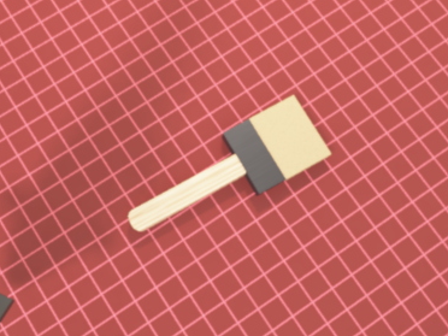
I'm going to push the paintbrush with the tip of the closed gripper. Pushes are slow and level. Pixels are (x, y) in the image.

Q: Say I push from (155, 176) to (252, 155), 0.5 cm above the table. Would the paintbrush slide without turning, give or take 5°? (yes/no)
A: yes
